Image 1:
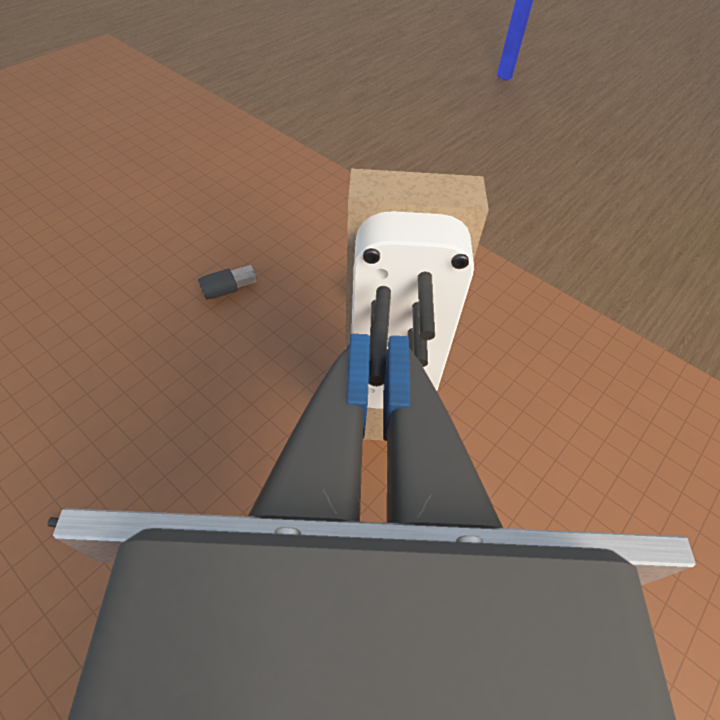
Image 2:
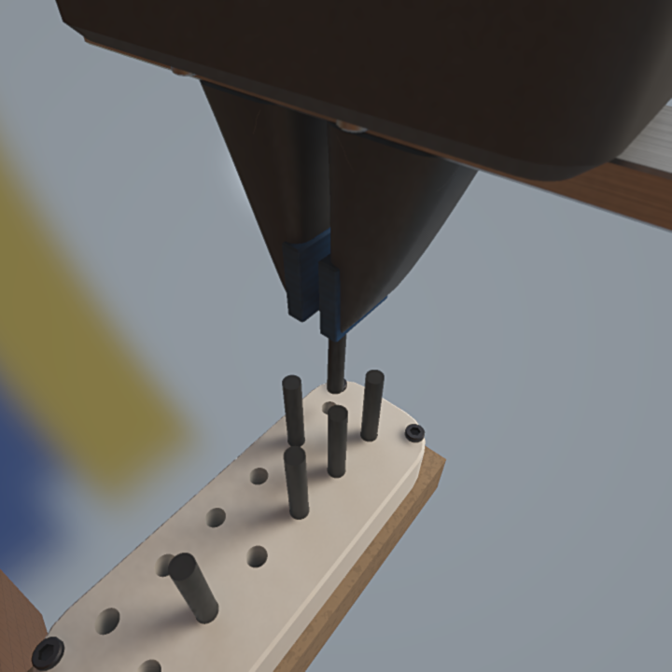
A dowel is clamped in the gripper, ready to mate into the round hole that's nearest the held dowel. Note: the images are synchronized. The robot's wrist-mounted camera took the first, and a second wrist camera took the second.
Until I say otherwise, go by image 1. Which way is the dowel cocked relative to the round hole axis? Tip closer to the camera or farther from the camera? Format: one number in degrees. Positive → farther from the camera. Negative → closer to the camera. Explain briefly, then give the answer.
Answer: If it were straight, the dowel would be seen about 47° from end-on
It's seen about 41° from end-on
Its back end leans 47 - 41 = 6° closer to the camera, so its tip points farther from the camera
So: +6
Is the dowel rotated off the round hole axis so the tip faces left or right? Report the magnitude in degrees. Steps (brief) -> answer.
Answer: Tip at [383, 291]
30 mm back along its center line: [377, 363]
If it were straight, that would be at [381, 370]
The difference has a component of 4.5 px left
At about 3.61 px/mm, that's 4.5 / 3.61 = 1.2 mm
Its back end leans asin(1.2 / 30) = 2° that way, so its tip points right
So: right, 2 degrees
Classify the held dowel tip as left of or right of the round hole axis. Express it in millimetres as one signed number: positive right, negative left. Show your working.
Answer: Tip at [383, 291], round hole at [380, 274]
Gap along the axis ≈ 8.6 mm
Pushed straight in, it lands at [384, 271]
Its miss has a component of 3.1 px right
Scale that way ≈ 3.08 px/mm
Offset = 3.1 / 3.08 = 1.0 mm
So: +1.0
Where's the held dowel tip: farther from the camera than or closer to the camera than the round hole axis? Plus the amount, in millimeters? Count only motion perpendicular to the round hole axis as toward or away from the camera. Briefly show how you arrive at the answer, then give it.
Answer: Image 1: tip at [383, 291], round hole at [380, 274]
Image 2: tip at [335, 388], round hole at [329, 408]
Let g be the gap along the axis, d the offset away from image 1's camera, and s the offset to the right in image 1
s ≈ 1.0 mm
In image 1 it looks 5.3 mm out along the axis: 0.7 g + 0.71 d = 5.3
In image 2 it looks 5.5 mm out along the axis: 0.61 g - 0.64 d - 0.47 s = 5.5
Solving: g = 8.7 mm, d = -1.1 mm
So: closer, 1.1 mm
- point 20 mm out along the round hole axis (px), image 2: [329, 361]
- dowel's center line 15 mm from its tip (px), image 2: [336, 347]
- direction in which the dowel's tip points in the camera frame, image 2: [-0.03, 0.79, 0.61]
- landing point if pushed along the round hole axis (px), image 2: [334, 407]
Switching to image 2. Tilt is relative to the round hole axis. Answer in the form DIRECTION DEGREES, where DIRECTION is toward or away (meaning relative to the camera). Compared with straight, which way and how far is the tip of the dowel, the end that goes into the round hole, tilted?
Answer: toward 6
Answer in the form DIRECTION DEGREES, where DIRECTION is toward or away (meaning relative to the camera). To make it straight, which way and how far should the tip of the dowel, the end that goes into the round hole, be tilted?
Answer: away 6
